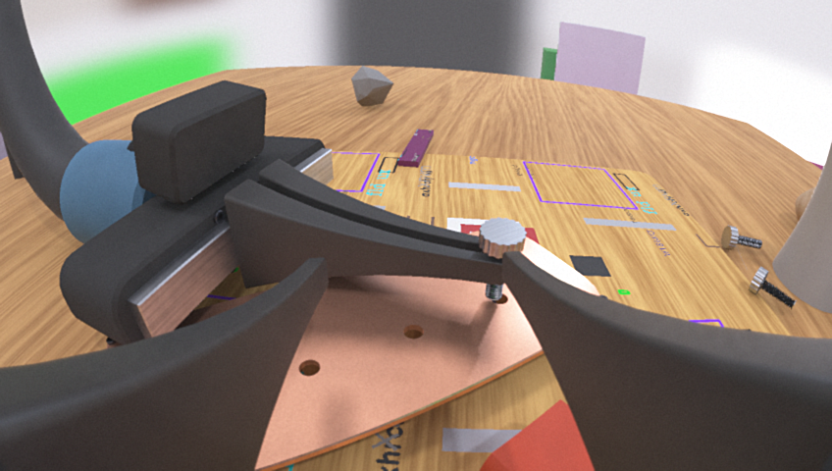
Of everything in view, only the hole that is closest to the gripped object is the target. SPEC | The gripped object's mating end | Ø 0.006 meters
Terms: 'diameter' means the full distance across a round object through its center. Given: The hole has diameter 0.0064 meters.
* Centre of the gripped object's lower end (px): (493, 294)
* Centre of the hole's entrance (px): (499, 298)
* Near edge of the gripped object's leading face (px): (492, 300)
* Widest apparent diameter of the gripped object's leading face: 17 px
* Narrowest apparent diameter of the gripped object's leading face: 12 px
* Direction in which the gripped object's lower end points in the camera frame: [0.00, 0.80, 0.59]
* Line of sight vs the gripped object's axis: 46 degrees
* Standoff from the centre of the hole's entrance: 2.1 mm
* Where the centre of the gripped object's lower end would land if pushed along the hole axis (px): (492, 299)
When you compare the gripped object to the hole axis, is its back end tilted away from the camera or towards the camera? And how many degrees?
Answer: 6 degrees towards
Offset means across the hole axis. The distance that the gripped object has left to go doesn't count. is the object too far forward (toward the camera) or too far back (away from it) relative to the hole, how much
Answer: too far forward, 1.2 mm
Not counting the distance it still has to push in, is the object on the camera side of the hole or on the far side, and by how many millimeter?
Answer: On the camera side, 1.2 mm.
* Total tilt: 6 degrees
